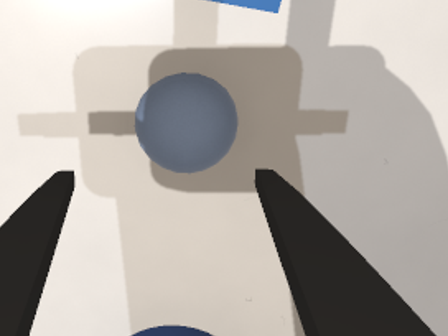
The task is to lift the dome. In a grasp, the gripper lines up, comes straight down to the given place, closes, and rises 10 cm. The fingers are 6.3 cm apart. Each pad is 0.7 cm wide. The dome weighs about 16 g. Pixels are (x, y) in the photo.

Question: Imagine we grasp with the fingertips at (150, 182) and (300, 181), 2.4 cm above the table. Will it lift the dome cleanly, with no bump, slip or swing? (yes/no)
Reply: no
